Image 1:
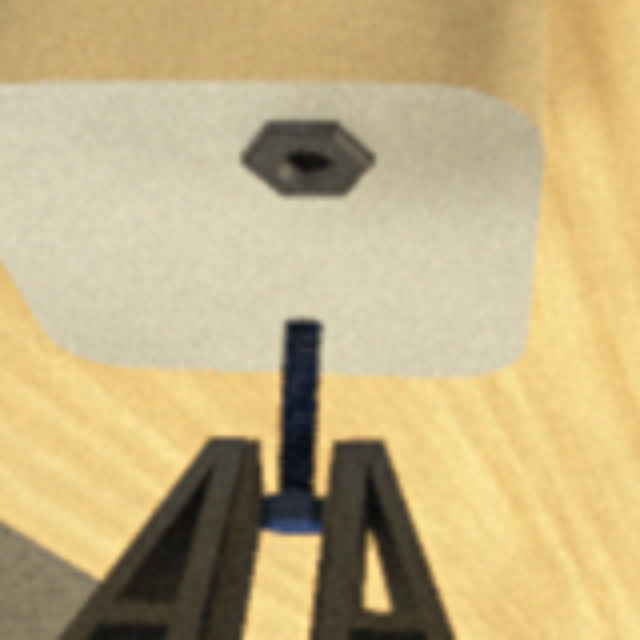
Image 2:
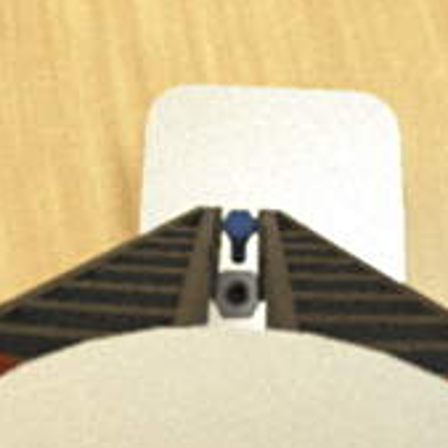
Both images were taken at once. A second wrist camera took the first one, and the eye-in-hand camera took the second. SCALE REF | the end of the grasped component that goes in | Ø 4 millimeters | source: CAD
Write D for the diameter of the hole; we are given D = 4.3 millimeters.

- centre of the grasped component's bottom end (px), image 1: [303, 323]
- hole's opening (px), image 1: [306, 168]
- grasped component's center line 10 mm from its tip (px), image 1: [298, 426]
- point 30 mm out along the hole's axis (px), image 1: [275, 463]
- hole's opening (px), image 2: [237, 293]
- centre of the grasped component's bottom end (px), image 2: [238, 257]
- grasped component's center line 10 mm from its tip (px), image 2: [239, 240]
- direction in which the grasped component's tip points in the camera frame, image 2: [-0.11, 0.53, 0.84]
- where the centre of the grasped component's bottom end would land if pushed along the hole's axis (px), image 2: [236, 269]
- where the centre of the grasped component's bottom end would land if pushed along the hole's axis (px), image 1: [316, 198]
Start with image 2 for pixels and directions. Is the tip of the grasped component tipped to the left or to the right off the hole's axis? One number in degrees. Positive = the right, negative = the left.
2
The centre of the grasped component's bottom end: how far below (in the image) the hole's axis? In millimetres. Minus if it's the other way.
-5.4
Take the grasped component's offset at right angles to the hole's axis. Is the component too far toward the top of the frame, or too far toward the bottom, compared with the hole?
Too far toward the top
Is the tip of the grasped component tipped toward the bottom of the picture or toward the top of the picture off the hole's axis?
down
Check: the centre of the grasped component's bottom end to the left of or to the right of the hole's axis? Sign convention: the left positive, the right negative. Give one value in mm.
0.5
